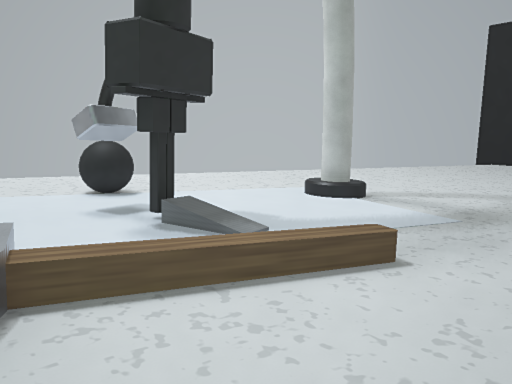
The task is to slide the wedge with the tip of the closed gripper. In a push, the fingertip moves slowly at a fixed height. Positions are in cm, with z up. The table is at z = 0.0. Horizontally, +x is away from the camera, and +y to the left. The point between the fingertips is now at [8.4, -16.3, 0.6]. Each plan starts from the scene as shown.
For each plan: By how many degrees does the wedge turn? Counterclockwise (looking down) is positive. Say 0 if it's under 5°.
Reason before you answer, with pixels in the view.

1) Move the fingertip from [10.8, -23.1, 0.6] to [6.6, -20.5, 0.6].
Center of mass: [203, 216]
Path: [232, 208] to [202, 215]
Looking along the push, its line passes 0.9 cm right of the center of mass.
Pushing on the right turns it counterclockwise.
Answer: 14

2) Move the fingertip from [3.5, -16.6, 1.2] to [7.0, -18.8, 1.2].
Center of mass: [203, 216]
Path: [153, 213] to [185, 208]
Looking along the push, its line passes 2.5 cm left of the center of mass.
Pushing on the left turns it clockwise.
Answer: -31

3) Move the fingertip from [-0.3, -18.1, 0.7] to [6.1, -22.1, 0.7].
Center of mass: [203, 216]
Path: [161, 229] to [219, 216]
Looking along the push, its line passes 0.8 cm right of the center of mass.
Pushing on the right turns it counterclockwise.
Answer: 34
